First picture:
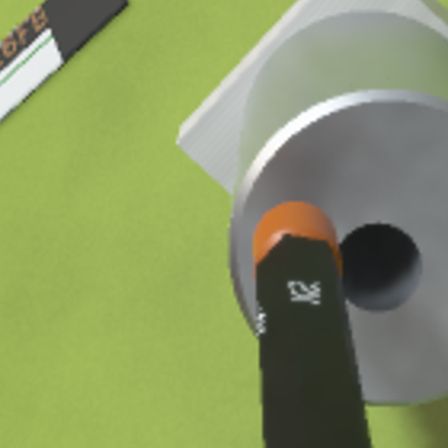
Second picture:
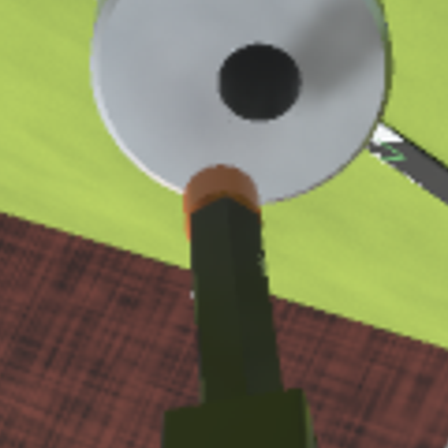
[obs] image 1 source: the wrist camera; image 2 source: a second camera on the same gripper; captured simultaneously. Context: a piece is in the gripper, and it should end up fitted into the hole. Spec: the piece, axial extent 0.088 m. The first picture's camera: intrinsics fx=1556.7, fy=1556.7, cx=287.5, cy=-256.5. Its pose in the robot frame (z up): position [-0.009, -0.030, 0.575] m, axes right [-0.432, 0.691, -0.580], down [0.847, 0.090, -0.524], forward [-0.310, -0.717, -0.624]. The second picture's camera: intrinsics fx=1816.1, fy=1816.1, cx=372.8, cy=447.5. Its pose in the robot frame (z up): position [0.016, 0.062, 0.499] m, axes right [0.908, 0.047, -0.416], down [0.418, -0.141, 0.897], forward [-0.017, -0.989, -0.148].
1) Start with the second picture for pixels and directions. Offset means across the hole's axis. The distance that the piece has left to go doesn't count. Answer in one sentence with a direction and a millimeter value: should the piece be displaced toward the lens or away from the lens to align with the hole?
It should be displaced 9.7 mm toward the lens.
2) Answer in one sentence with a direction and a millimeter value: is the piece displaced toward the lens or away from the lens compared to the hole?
It is displaced 9.7 mm away from the lens.
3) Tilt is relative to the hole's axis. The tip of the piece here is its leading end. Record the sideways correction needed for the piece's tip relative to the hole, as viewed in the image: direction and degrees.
Right, 2°
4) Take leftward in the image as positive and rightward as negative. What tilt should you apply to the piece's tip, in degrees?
-2°
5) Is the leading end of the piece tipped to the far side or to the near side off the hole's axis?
Far side
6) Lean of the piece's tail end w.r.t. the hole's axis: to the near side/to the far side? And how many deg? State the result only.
3° to the near side
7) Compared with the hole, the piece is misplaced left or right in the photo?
Left
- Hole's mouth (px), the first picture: [377, 267]
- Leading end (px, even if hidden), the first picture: [294, 239]
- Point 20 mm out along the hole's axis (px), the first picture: [389, 342]
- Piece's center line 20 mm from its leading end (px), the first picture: [304, 325]
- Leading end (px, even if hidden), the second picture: [220, 195]
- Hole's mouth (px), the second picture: [259, 83]
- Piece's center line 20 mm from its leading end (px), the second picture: [229, 278]
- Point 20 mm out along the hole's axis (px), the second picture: [263, 163]
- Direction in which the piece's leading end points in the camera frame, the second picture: [-0.11, -0.55, 0.83]
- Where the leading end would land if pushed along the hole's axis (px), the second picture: [220, 159]
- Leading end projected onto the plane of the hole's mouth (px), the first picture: [294, 211]
